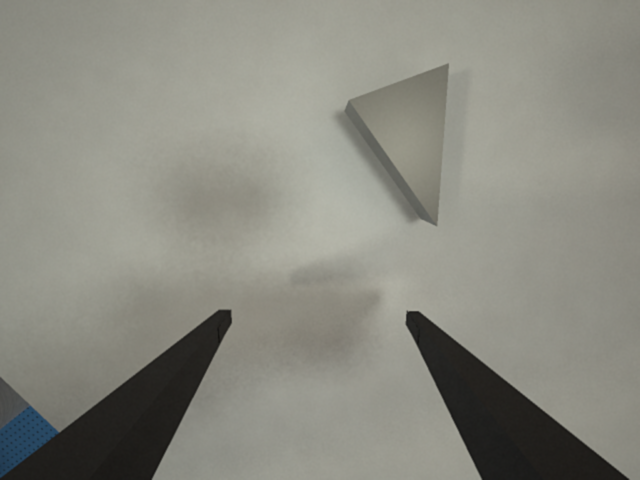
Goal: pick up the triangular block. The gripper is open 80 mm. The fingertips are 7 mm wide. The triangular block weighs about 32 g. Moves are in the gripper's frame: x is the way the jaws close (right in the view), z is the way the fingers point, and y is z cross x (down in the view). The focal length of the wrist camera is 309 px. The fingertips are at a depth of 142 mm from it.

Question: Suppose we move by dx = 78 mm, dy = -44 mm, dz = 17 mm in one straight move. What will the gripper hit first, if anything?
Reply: Nothing

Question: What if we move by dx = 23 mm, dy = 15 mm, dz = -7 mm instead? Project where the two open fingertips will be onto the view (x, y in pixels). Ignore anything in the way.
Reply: (281, 354) and (459, 356)

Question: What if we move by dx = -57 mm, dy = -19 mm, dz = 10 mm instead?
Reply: (115, 269) and (282, 270)
